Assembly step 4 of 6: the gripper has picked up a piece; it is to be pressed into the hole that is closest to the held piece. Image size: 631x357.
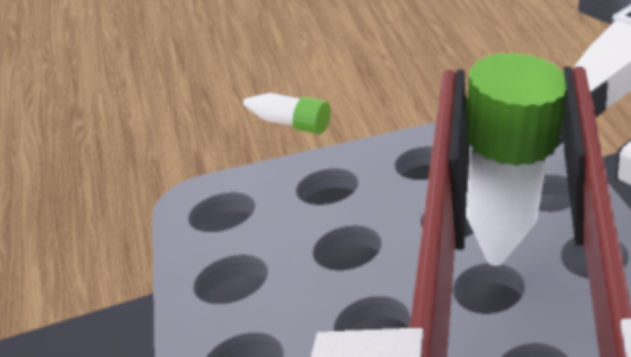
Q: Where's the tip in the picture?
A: (495, 259)

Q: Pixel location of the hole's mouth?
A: (488, 287)

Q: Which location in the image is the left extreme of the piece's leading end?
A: (486, 259)

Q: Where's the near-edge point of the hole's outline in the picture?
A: (490, 314)

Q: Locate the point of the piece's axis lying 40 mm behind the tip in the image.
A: (514, 118)

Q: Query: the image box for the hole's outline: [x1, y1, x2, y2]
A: [452, 262, 524, 314]

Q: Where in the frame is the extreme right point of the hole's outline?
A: (524, 284)

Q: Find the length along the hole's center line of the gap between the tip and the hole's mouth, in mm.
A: 11 mm

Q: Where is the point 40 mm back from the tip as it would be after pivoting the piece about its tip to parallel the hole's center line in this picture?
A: (487, 113)

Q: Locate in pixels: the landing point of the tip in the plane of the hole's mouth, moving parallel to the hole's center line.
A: (497, 293)

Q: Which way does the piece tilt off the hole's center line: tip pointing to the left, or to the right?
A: left

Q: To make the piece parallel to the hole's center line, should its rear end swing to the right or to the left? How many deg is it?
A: left, 8°

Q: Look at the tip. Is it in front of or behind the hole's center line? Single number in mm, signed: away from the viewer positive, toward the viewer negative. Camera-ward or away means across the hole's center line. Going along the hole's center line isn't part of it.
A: -2

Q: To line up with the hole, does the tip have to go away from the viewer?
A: yes

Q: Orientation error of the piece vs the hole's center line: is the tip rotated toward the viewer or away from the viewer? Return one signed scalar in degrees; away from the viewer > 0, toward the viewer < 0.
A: 2

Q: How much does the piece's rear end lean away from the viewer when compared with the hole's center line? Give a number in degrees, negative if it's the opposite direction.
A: -2

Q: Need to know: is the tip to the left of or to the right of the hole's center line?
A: right

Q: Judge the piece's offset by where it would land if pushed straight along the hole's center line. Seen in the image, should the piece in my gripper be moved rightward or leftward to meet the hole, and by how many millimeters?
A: Leftward, 2 mm

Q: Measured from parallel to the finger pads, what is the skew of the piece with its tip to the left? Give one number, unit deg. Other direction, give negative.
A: 8

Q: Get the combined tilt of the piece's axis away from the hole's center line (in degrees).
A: 8°
